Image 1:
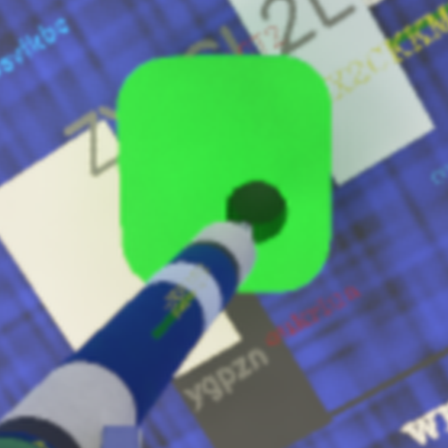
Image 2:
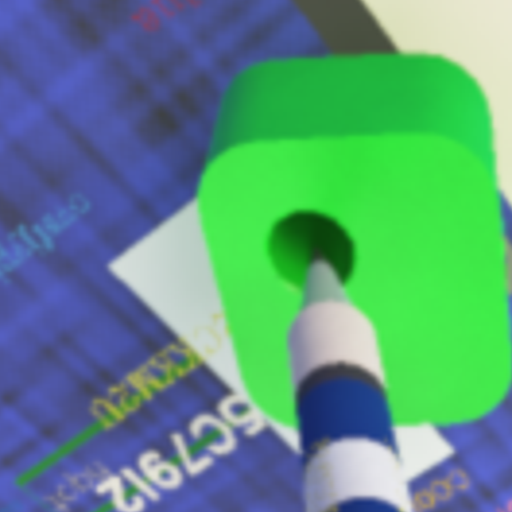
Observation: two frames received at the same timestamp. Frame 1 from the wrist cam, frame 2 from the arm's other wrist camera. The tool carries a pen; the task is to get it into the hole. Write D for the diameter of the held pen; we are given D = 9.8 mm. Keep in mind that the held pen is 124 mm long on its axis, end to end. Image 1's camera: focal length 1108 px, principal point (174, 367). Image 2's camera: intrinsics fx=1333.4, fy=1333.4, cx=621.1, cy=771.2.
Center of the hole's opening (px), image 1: (256, 212)
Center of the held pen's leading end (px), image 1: (249, 225)
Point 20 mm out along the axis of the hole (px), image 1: (253, 230)
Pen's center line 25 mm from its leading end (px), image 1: (221, 256)
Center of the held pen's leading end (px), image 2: (316, 252)
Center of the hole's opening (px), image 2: (311, 253)
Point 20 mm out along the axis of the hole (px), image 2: (300, 337)
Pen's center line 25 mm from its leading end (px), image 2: (333, 351)
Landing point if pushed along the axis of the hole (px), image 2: (318, 240)
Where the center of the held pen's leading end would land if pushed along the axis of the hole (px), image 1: (249, 222)

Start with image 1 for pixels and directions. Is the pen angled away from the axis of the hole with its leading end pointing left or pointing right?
Right

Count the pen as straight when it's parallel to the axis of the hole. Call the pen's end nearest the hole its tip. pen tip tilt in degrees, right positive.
8

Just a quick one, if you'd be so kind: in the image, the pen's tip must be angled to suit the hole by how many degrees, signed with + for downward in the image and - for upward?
+2°

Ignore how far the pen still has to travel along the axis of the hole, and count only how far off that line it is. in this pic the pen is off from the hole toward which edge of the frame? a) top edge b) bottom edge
b

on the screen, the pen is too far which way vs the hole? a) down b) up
a

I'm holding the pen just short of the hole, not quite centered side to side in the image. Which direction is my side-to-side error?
Leftward.

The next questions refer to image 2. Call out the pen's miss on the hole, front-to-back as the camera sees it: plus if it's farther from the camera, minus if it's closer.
-2.0 mm

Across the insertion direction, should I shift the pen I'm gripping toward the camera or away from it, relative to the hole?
I should shift it away from the camera.

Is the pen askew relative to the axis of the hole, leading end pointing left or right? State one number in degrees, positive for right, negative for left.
-7
